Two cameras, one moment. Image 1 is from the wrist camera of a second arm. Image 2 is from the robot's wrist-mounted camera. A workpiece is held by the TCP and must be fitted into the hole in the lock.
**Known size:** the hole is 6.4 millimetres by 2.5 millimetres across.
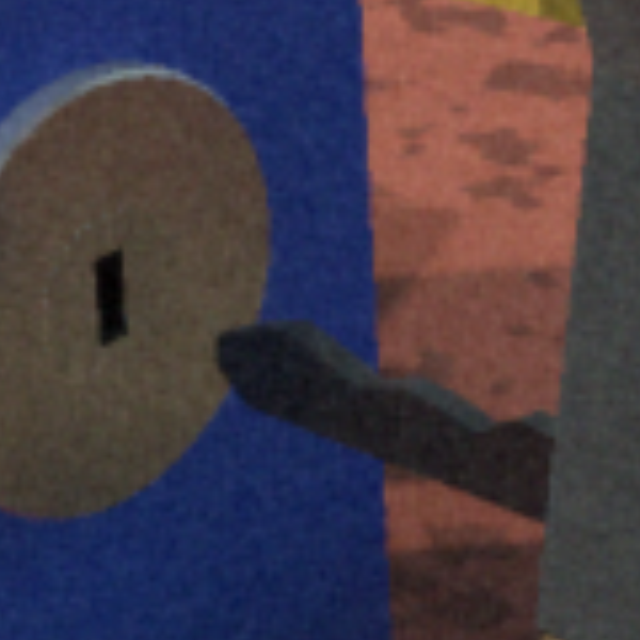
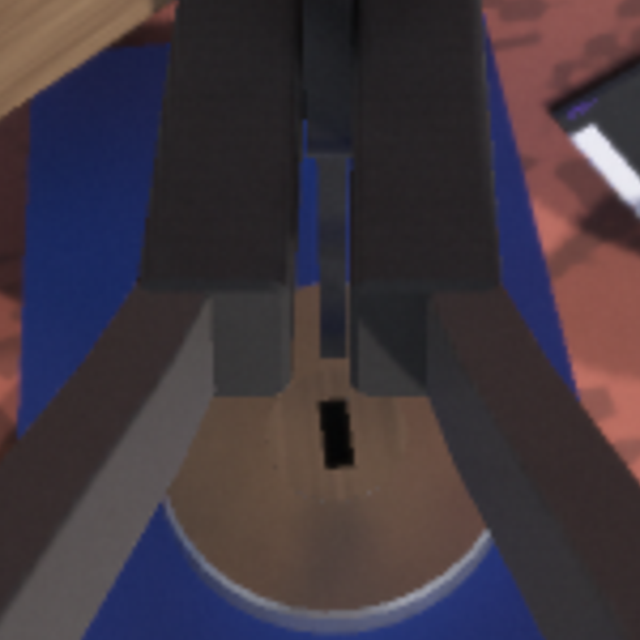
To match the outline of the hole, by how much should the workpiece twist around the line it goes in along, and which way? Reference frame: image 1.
Anticlockwise, 7°.

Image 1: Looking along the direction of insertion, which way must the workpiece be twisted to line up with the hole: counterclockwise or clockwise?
counterclockwise

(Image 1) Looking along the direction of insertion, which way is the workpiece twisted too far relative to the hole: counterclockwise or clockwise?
clockwise
